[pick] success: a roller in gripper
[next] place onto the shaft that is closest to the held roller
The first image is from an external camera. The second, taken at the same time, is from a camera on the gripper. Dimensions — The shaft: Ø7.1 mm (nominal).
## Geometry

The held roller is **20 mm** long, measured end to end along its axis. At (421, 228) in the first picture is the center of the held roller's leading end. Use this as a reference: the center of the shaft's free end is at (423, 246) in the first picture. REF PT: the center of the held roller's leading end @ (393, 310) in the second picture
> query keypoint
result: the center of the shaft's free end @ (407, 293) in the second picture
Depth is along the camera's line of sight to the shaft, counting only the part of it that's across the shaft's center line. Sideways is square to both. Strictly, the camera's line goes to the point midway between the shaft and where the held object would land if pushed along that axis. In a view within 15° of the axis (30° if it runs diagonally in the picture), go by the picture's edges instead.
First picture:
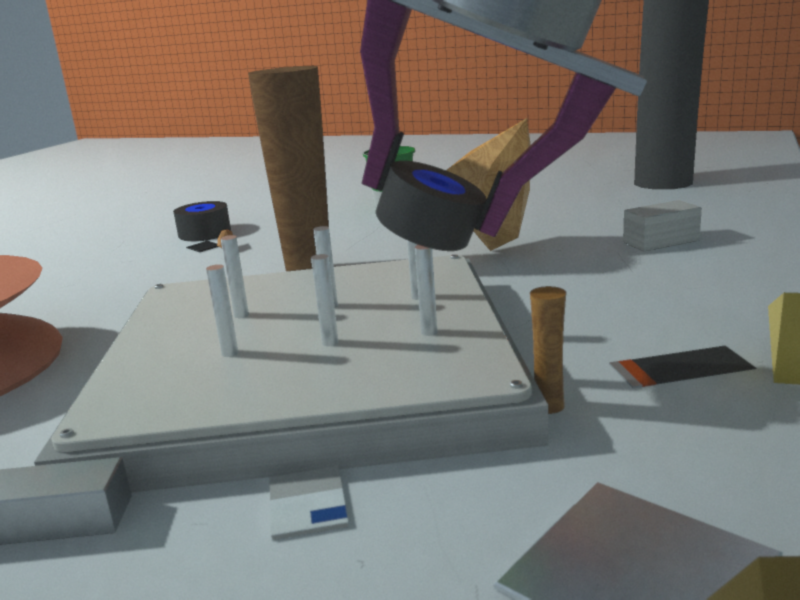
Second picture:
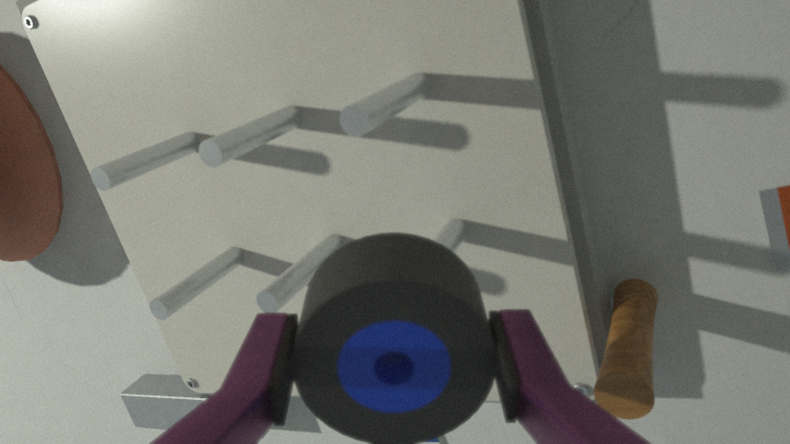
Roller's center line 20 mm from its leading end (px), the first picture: (438, 182)
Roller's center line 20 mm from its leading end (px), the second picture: (394, 367)
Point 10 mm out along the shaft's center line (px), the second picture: (390, 315)
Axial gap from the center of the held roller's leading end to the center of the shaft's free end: 0.0078 m
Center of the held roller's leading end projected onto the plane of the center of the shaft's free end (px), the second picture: (406, 293)
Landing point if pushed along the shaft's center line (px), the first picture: (422, 246)

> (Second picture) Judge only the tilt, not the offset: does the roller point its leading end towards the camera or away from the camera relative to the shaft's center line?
Away

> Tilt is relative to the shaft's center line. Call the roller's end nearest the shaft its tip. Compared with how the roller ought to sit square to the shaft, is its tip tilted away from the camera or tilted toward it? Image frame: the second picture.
Away from the camera

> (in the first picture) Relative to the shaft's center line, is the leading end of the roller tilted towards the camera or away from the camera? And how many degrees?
Away, 5.2°

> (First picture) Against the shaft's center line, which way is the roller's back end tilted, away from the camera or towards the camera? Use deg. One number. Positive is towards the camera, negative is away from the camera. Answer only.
5.2
